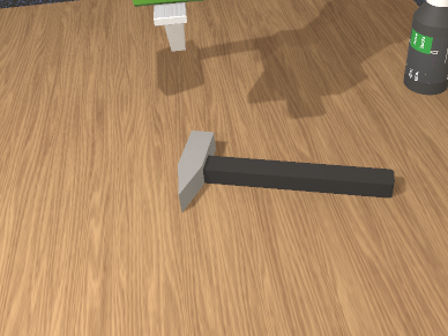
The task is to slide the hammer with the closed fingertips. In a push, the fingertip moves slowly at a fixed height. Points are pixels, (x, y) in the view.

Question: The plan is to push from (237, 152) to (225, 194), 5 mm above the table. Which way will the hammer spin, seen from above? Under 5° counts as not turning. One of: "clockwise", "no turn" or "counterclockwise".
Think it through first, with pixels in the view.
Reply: In the view, it goes mostly down.
The center of mass is at (206, 165). Projected to the push's height, it's at (207, 169).
The push's line passes right of the center of mass.
Pushing down, right of the center of mass, turns it clockwise.
Answer: clockwise
